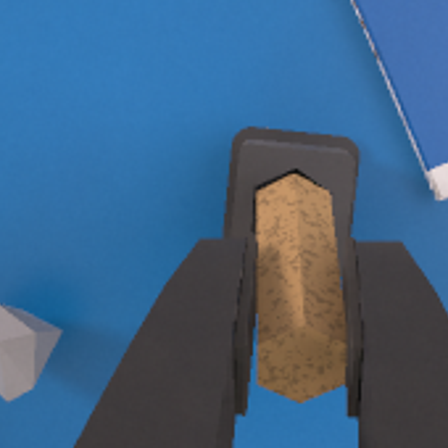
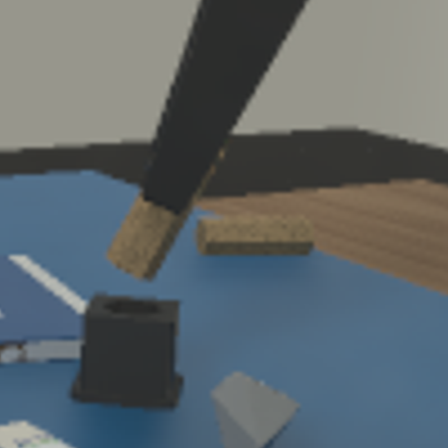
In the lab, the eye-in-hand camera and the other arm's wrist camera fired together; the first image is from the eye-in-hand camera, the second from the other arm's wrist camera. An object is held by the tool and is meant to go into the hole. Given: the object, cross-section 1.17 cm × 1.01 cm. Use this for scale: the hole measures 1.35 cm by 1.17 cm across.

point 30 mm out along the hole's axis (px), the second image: (141, 170)
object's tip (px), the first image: (293, 209)
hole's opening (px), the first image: (291, 212)
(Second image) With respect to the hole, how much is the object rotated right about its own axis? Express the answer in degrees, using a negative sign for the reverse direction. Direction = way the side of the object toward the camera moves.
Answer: +5
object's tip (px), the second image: (128, 268)
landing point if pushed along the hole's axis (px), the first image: (292, 203)
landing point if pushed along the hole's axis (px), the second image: (126, 307)
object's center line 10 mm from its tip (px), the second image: (150, 228)
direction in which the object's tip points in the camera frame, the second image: [-0.46, 0.85, 0.25]
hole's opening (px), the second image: (132, 307)
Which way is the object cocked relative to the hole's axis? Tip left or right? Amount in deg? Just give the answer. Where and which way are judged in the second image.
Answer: left, 25 degrees
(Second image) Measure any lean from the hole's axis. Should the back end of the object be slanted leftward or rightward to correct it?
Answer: It should be slanted leftward.
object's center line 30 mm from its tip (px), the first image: (300, 342)
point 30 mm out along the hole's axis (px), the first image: (293, 241)
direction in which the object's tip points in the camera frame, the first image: [0.01, -0.42, 0.91]
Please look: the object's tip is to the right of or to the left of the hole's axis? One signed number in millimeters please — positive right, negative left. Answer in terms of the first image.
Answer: +0.1
